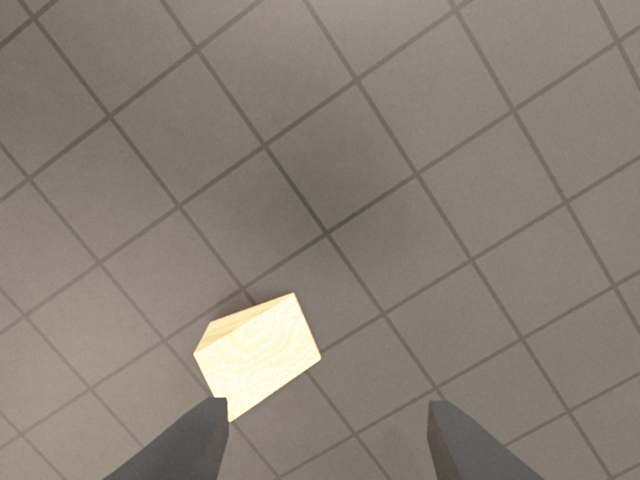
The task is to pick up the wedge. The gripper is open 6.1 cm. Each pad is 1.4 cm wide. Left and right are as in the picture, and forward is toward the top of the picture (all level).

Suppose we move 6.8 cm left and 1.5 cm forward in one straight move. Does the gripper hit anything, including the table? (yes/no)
no
